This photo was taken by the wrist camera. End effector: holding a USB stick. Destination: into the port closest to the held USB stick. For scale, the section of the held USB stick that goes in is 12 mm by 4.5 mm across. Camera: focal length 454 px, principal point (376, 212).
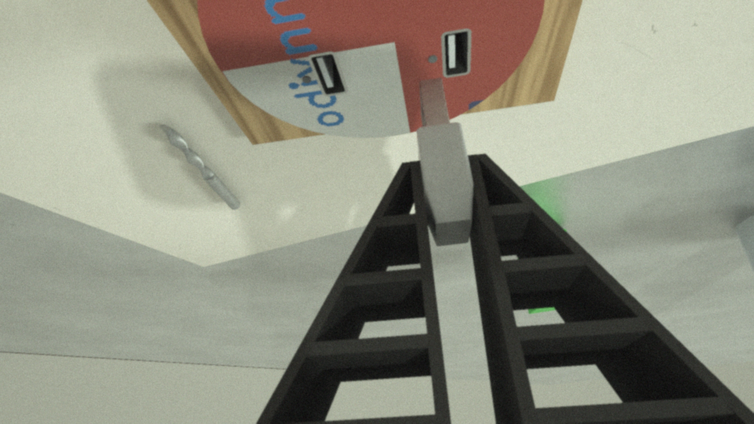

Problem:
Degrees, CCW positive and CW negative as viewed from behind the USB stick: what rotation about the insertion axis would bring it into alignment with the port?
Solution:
3°
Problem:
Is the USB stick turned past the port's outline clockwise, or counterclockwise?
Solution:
clockwise
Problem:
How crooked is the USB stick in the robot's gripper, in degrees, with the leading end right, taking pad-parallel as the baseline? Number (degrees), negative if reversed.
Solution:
-1
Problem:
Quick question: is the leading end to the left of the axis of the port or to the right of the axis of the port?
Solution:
Left
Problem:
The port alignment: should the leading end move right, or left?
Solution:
Right
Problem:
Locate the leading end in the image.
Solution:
(430, 98)
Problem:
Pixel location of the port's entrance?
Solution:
(456, 54)
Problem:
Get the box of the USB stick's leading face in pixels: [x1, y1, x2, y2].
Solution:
[418, 76, 441, 117]
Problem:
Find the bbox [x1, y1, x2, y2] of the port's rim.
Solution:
[444, 30, 468, 75]
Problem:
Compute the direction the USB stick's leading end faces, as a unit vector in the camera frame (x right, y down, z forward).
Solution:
[-0.08, -0.89, 0.44]
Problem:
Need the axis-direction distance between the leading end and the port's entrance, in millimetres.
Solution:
12
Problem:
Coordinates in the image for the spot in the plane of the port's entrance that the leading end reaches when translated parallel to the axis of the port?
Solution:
(424, 55)
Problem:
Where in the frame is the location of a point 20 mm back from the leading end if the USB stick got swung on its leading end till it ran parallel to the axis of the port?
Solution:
(441, 180)
